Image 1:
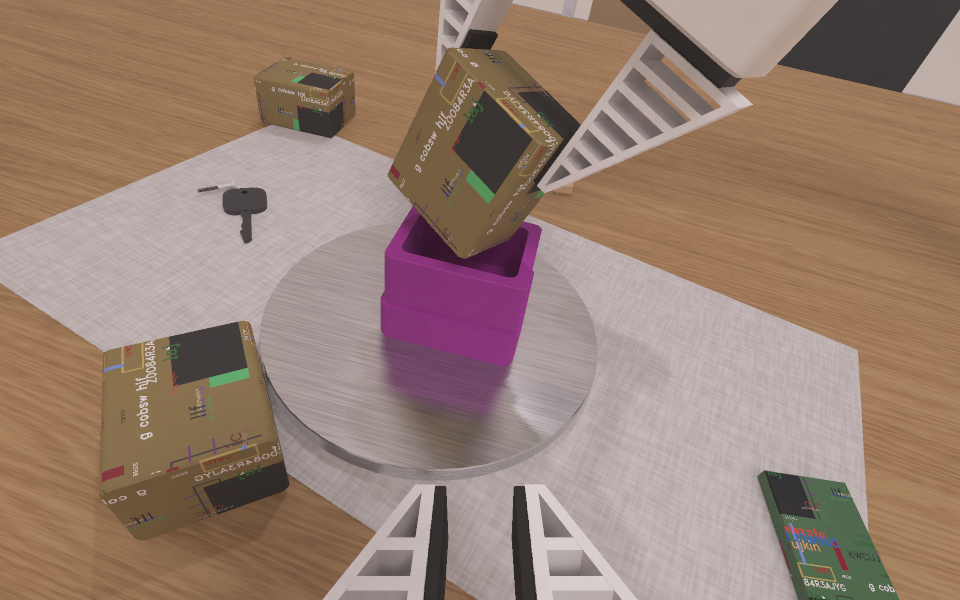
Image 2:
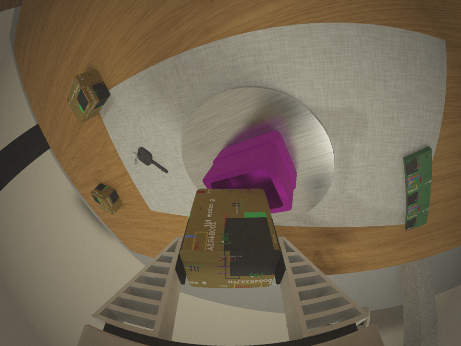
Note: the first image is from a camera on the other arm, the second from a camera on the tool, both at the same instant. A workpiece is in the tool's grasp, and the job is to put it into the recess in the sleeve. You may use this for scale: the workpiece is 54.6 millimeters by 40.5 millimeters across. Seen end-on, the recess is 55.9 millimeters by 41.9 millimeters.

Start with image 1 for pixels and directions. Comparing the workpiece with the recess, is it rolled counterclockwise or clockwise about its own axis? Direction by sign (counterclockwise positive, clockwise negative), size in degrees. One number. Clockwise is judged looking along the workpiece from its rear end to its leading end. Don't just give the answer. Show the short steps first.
Across its leading end, its midline runs from [415, 169] to [487, 248]
Matched to the recess, that would run from [401, 177] to [498, 236]
So it's rolled about 28° clockwise
Answer: -28
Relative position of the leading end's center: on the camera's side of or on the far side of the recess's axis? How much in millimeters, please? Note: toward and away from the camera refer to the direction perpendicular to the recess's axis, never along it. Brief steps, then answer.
Image 1: leading end at [450, 207], recess at [468, 239]
Image 2: leading end at [230, 208], recess at [246, 195]
Let g be the gap along the axis, d the offset away from image 1's camera, and s the offset to the right in image 1
s ≈ -10.2 mm
In image 1 it looks 13.3 mm out along the axis: 0.81 g + 0.59 d + 0.02 s = 13.3
In image 2 it looks 15.4 mm out along the axis: 0.71 g - 0.43 d - 0.56 s = 15.4
Solving: g = 15.0 mm, d = 2.3 mm
Answer: 2.3 mm to the far side
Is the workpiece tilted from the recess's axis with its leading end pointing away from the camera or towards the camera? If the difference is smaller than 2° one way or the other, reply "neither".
Away
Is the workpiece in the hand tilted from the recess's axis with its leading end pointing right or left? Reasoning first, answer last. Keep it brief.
Leading end at [450, 207]
50 mm back along its center line: [504, 120]
If it were straight, that would be at [461, 103]
The difference has a component of 44.6 px right
At about 2.47 px/mm, that's 44.6 / 2.47 = 18.1 mm
Its rear end leans asin(18.1 / 50) = 21° that way, so its leading end points left
Answer: Left
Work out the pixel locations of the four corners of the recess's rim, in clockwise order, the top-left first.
[426, 204], [529, 229], [516, 279], [399, 250]
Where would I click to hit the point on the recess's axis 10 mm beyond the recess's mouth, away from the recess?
[470, 222]
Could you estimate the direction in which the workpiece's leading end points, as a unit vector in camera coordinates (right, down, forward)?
[-0.48, 0.59, 0.65]
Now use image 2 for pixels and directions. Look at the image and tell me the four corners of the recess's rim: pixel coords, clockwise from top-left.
[209, 183], [265, 168], [284, 206], [231, 214]
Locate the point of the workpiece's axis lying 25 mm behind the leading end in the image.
[230, 229]
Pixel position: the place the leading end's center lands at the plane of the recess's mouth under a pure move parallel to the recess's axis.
[235, 196]
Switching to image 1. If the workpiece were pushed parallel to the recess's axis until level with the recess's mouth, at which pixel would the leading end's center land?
[447, 233]
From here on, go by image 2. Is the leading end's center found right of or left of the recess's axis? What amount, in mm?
7.8 mm left
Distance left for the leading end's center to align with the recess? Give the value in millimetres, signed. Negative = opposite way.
-7.8
